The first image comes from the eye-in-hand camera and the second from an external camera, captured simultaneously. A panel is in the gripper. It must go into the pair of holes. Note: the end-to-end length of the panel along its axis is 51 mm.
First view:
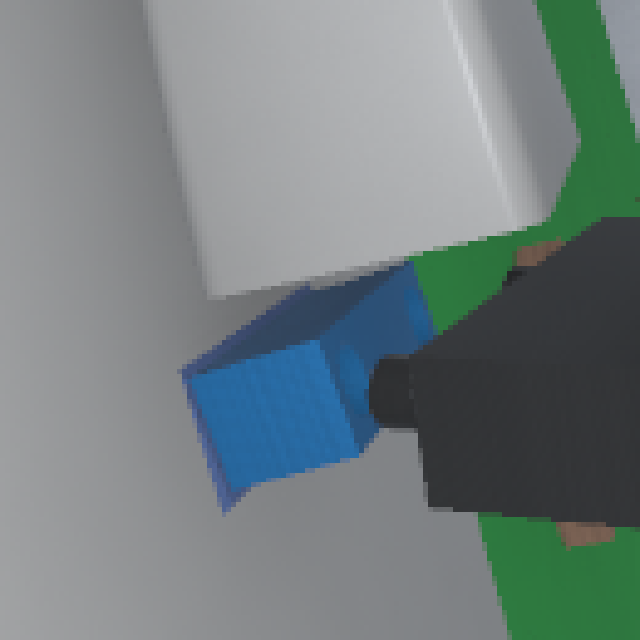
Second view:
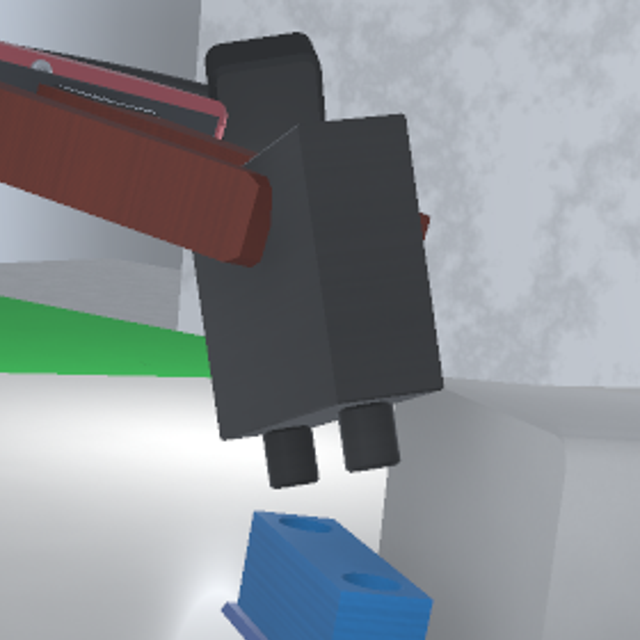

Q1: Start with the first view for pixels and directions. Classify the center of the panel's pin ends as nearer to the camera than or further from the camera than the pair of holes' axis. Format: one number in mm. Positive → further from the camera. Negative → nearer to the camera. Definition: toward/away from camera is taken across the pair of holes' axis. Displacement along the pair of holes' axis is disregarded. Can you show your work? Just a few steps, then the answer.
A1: The first view: leading end at [453, 340], pair of holes at [389, 345]
The second view: leading end at [332, 477], pair of holes at [337, 551]
Let g be the gap along the axis, d the offset away from the first view's camera, and s the offset downward in the first view
s ≈ 1.8 mm
In the first view it looks 7.9 mm out along the axis: 0.96 g + 0.29 d = 7.9
In the second view it looks 11.7 mm out along the axis: 0.98 g - 0.21 d - 0.04 s = 11.7
Solving: g = 10.4 mm, d = -7.3 mm
Answer: -7.3
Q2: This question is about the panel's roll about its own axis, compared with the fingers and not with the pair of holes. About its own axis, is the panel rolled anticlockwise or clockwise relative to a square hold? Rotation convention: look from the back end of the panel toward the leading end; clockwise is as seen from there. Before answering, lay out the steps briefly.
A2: Across its leading end, its midline runs from [449, 309] to [457, 371]
Square in the fingers, that would run from [444, 315] to [462, 364]
So it's rolled about 22° clockwise
Answer: Clockwise
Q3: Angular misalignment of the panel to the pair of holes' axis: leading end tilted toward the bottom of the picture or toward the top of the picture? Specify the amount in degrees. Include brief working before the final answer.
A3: Leading end at [453, 340]
20 mm back along its center line: [602, 345]
If it were straight, that would be at [605, 294]
The difference has a component of 47.6 px toward the bottom of the picture
At about 8.29 px/mm, that's 47.6 / 8.29 = 5.7 mm
Its back end leans asin(5.7 / 20) = 17° that way, so its leading end points toward the top of the picture
Answer: Up, 17 degrees
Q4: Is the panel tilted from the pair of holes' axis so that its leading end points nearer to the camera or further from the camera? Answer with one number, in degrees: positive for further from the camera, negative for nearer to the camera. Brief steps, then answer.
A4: If it were straight, the panel would be seen about 76° from end-on
It's seen about 62° from end-on
Its back end leans 76 - 62 = 14° nearer to the camera, so its leading end points further from the camera
Answer: +14
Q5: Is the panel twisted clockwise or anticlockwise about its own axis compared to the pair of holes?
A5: Anticlockwise
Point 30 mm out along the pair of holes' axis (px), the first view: [604, 279]
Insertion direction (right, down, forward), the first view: [-0.92, 0.29, 0.25]
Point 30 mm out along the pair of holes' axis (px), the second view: [372, 367]
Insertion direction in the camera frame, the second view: [-0.15, 0.94, 0.30]
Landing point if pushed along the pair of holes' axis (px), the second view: [320, 539]
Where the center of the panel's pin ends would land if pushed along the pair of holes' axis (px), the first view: [377, 363]
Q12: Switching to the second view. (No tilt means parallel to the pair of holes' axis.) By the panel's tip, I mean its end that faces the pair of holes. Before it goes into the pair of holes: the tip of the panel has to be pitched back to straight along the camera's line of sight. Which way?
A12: Away from the lens
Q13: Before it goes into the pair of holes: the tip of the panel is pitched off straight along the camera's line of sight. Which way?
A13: Toward the lens
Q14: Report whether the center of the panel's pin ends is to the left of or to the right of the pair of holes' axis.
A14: Left
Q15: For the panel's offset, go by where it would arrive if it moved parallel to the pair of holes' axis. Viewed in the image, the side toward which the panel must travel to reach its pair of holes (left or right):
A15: Right
